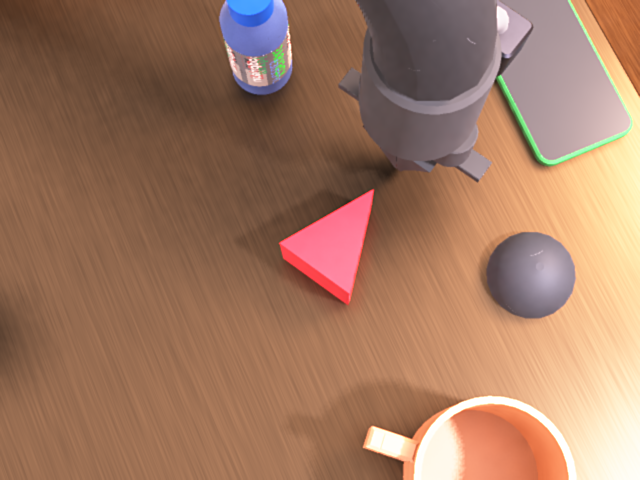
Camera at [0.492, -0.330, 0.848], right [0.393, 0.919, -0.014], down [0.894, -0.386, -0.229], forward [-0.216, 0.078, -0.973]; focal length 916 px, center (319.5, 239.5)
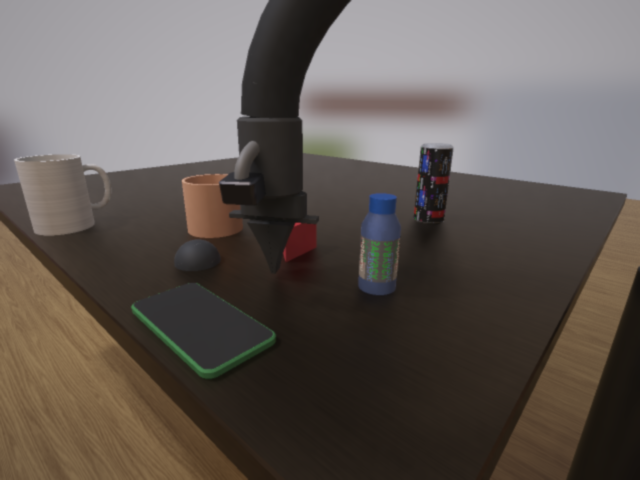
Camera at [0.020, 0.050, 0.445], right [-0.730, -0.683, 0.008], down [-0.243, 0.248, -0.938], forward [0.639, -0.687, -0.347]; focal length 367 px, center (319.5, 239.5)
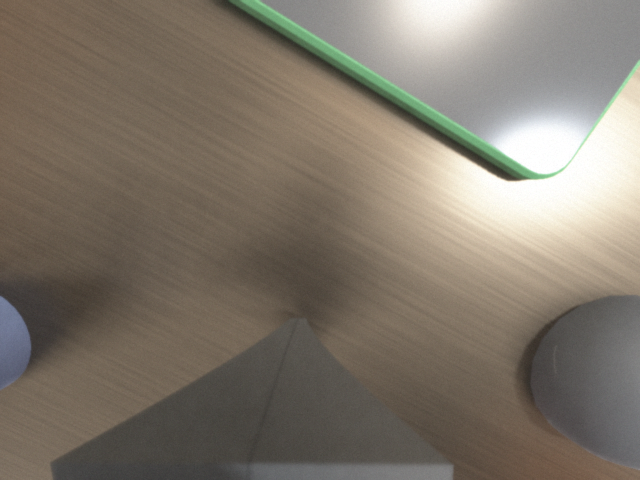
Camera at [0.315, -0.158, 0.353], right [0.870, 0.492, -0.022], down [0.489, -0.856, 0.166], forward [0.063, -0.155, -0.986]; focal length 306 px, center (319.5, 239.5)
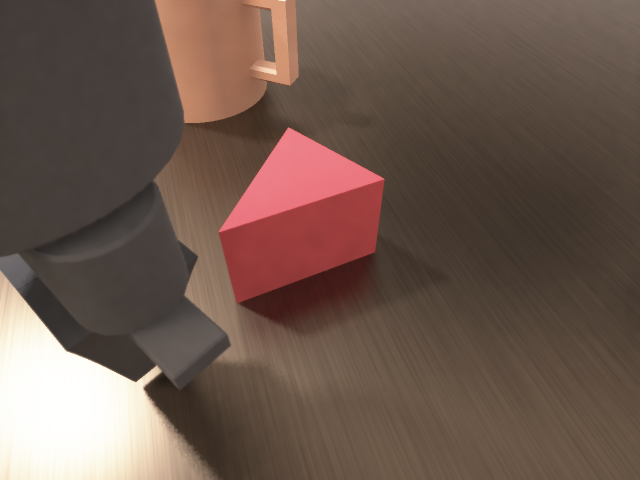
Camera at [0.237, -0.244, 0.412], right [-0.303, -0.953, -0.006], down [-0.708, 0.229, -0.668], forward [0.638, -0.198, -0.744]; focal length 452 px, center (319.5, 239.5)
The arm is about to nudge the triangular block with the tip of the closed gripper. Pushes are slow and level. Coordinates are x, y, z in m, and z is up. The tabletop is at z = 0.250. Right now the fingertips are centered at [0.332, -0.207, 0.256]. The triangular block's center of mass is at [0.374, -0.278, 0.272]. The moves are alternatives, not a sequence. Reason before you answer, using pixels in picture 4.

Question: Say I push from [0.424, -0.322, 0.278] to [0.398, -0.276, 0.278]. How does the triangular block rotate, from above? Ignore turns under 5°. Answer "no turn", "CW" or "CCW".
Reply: Center of mass: [301, 215]
Path: [356, 123] to [283, 172]
Looking along the push, its line passes 0.021 m right of the center of mass.
Pushing on the right turns it counterclockwise.
Answer: CCW

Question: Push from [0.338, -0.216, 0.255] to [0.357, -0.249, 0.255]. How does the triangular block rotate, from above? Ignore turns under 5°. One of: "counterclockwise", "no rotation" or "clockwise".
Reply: Center of mass: [301, 215]
Path: [177, 343] to [248, 285]
The line of the push goes through the center of mass.
That leaves almost no lever to turn it.
Answer: no rotation

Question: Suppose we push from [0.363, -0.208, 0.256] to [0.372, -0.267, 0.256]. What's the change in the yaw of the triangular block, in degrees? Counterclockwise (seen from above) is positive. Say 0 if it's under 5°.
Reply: Center of mass: [301, 215]
Path: [150, 296] to [281, 248]
The line of the push goes through the center of mass.
The fingertip meets that side 45° from head-on, so it slides along it, and the force ends up right of the center of mass.
That turns it counterclockwise.
Answer: 38

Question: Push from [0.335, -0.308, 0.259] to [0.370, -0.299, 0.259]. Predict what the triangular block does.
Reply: Center of mass: [301, 215]
Path: [397, 283] to [349, 230]
Looking along the push, its line passes 0.020 m right of the center of mass.
Pushing on the right turns it counterclockwise.
Answer: It slides, and turns counterclockwise by about 30° (seen from above).

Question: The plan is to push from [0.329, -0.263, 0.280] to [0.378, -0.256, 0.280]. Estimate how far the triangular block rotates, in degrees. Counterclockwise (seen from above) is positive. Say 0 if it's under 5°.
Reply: Center of mass: [301, 215]
Path: [294, 293] to [249, 207]
Looking along the push, its line passes 0.021 m left of the center of mass.
Pushing on the left turns it clockwise.
Answer: -50

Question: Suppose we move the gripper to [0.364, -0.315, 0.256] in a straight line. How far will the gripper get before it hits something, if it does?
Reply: Path of the gripper's tip: [153, 362] to [384, 237]
Height above the table: 0.006 m to 0.006 m
After 0.027 m, a finger hits the triangular block at [219, 231].
Answer: About 0.027 m
